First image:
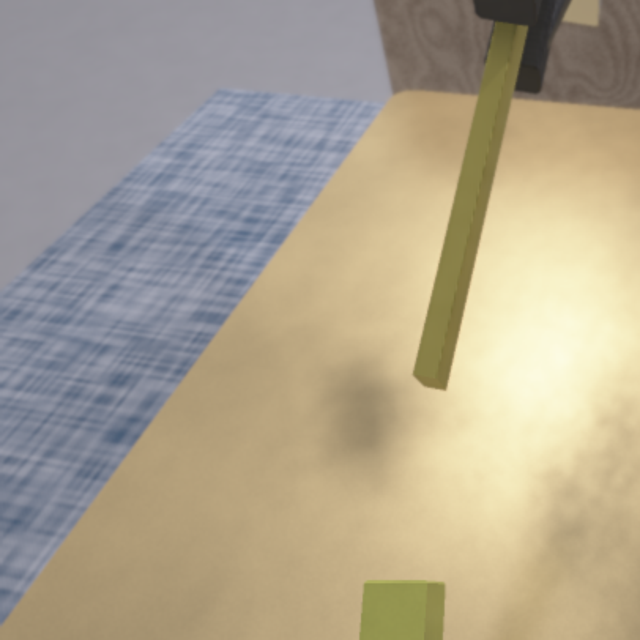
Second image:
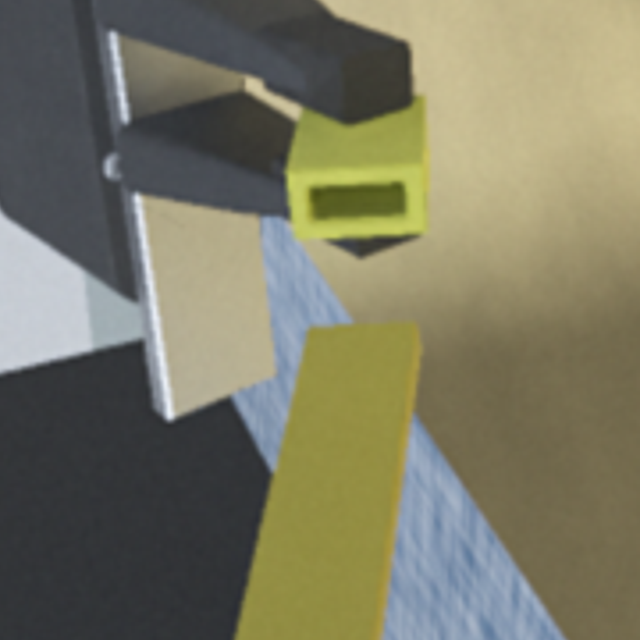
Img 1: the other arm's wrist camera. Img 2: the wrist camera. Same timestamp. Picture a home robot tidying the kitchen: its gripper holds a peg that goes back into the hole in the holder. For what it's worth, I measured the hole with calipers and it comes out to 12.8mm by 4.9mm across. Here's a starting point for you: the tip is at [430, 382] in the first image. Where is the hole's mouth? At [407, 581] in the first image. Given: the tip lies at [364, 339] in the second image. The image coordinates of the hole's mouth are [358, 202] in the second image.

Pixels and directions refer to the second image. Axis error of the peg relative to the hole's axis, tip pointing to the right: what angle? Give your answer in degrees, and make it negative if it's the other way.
+3

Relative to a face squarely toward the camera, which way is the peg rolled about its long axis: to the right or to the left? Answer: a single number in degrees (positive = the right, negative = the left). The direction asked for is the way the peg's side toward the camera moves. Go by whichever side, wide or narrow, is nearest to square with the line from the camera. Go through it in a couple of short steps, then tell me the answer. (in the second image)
Across its tip, its midline runs from [309, 341] to [419, 337]
Square to the camera, that would run from [309, 330] to [419, 348]
So it's rolled about 15° to the left
=> -15

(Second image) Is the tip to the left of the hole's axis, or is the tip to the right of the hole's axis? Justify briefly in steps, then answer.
Tip at [364, 339], hole at [358, 202]
Gap along the axis ≈ 36.3 mm
Pushed straight in, it lands at [376, 211]
Its miss has a component of 18.9 px to the right
Scale that way ≈ 7.53 px/mm
Offset = 18.9 / 7.53 = 2.5 mm
=> Right

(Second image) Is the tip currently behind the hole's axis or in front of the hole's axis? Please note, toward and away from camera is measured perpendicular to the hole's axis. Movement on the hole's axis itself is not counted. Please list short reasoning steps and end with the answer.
The second image: tip at [364, 339], hole at [358, 202]
The first image: tip at [430, 382], hole at [407, 581]
Let g be the gap along the axis, d the offset away from the second image's camera, and s the offset to the right in the second image
s ≈ 2.5 mm
In the second image it looks 15.3 mm out along the axis: 0.4 g + 0.92 d - 0.01 s = 15.3
In the first image it looks 36.3 mm out along the axis: 1.0 g - 0.01 s = 36.3
Solving: g = 36.3 mm, d = 0.9 mm
=> Behind

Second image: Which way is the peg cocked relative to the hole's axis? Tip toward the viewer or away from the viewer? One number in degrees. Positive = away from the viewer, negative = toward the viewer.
-11

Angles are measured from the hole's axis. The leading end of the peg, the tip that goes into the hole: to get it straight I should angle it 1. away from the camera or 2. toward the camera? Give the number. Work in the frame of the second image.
1
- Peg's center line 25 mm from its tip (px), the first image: [458, 261]
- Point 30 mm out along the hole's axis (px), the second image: [346, 304]
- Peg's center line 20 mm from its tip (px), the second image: [342, 461]
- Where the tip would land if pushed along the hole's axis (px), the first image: [418, 581]
